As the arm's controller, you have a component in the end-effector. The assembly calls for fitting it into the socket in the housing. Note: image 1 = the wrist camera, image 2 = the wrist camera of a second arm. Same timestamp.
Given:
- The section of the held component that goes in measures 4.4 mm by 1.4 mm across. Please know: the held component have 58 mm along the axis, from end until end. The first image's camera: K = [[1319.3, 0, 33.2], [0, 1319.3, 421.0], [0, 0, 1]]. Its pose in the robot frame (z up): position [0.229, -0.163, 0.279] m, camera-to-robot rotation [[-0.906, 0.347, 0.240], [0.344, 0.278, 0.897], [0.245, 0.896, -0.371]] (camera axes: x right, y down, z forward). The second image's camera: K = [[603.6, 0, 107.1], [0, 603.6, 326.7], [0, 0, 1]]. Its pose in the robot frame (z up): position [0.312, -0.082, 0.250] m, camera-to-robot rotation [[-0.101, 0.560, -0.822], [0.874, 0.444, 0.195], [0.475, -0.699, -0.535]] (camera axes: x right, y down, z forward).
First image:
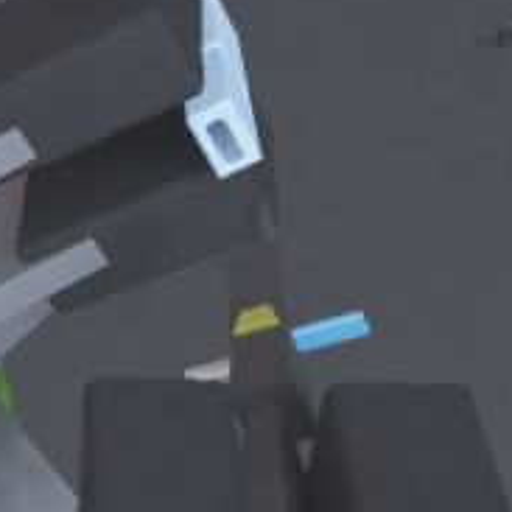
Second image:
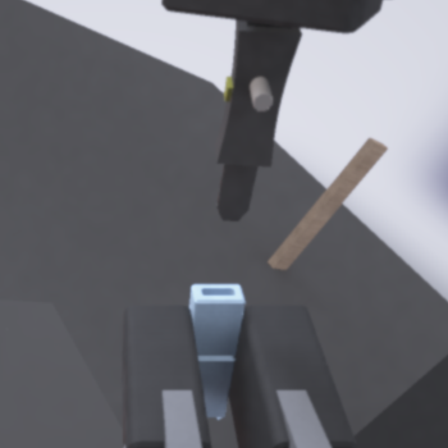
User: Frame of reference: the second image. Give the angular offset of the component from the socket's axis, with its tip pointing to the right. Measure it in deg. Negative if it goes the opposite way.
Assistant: -3
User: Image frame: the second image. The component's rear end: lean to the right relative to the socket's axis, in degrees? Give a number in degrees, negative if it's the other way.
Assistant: 3
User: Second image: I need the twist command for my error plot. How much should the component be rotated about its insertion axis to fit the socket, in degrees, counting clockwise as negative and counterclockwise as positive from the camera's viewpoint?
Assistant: 5°
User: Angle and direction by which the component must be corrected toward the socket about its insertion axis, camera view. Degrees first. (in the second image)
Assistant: 5° counterclockwise
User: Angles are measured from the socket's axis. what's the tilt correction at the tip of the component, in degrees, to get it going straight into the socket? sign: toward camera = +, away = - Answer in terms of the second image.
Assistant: +4°
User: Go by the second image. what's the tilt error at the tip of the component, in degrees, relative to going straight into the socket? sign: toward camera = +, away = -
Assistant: -4°
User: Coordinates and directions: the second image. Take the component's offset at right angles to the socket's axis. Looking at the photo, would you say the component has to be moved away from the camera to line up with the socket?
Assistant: No
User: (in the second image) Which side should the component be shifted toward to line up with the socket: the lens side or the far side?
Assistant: the lens side
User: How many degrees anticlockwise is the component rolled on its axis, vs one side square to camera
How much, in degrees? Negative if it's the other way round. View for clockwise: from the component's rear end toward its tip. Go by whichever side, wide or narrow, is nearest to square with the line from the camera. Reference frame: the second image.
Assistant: 9
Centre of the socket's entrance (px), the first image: (224, 141)
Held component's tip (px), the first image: (259, 204)
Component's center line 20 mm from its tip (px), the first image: (270, 362)
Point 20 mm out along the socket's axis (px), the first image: (245, 268)
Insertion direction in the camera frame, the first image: [0.02, -0.69, 0.73]
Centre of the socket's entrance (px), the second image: (218, 291)
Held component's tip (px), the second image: (230, 219)
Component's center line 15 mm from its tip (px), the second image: (250, 117)
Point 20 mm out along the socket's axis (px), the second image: (235, 166)
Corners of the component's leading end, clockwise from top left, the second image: (221, 217), (238, 218), (238, 221), (221, 220)
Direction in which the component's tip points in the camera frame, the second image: [-0.03, 0.72, 0.69]
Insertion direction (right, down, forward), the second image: [0.00, 0.78, 0.63]
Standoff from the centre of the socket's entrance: 11 mm
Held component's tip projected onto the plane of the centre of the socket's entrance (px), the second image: (220, 284)
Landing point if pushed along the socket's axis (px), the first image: (247, 137)
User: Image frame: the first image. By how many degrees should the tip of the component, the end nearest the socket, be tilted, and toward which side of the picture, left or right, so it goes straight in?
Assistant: 4° to the left
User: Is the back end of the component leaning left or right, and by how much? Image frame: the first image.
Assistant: Left, 4°
